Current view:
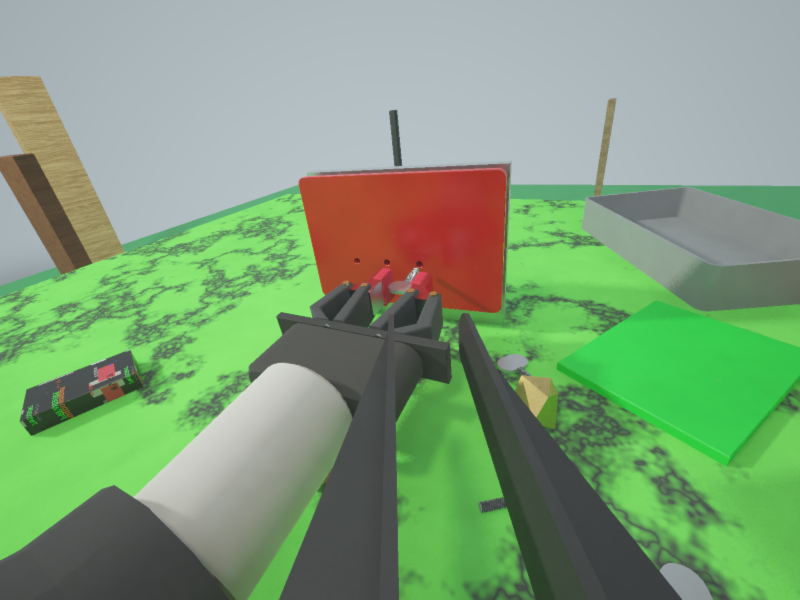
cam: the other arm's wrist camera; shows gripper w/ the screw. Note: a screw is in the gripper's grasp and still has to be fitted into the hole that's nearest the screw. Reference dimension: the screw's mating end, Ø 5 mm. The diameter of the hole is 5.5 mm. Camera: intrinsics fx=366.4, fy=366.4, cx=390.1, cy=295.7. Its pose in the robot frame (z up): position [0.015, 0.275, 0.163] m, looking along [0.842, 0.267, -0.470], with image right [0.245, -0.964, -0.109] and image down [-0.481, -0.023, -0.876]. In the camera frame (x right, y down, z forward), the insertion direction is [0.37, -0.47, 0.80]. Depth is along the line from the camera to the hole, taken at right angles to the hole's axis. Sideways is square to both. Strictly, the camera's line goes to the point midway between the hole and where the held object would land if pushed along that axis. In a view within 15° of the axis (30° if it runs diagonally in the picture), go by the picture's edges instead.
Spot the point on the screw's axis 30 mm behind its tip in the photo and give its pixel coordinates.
(403, 287)
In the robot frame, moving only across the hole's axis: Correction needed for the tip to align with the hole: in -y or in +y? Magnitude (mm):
-y, 0.9 mm
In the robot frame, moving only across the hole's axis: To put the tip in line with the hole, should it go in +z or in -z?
+z
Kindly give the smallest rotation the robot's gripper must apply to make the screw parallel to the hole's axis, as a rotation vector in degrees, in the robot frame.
[0, 0, 0]
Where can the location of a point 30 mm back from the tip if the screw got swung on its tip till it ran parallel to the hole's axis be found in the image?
(403, 287)
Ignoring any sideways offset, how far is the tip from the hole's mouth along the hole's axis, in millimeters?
5.5 mm
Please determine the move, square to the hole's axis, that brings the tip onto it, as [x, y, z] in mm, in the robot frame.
[-0.1, -0.9, 2.7]
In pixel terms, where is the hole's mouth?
(419, 264)
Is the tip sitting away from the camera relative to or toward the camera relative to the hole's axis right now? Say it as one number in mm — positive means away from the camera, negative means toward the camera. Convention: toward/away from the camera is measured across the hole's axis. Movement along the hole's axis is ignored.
+2.7
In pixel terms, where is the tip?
(416, 270)
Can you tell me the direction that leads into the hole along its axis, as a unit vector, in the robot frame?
[0.99, -0.13, 0.00]
